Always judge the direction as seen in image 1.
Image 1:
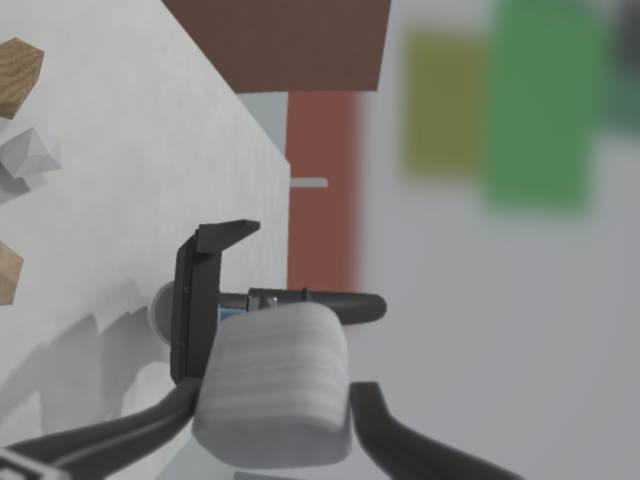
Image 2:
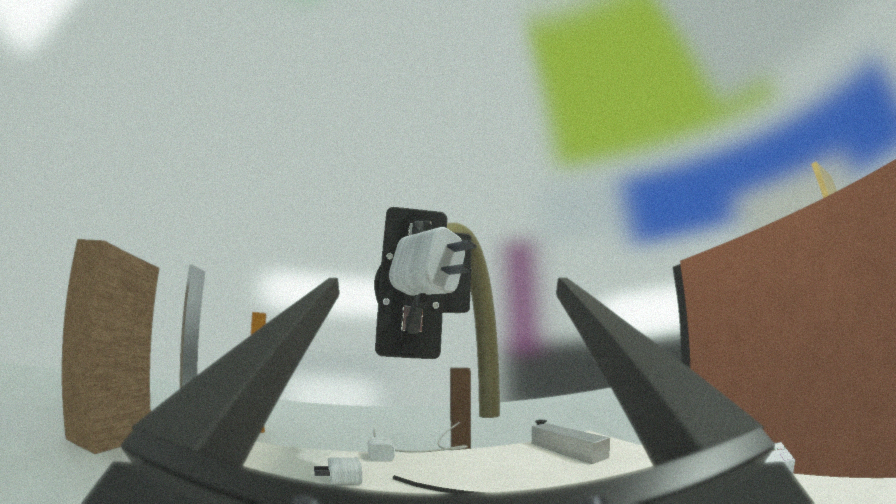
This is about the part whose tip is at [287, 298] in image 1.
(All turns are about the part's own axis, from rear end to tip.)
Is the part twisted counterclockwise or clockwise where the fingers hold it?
counterclockwise
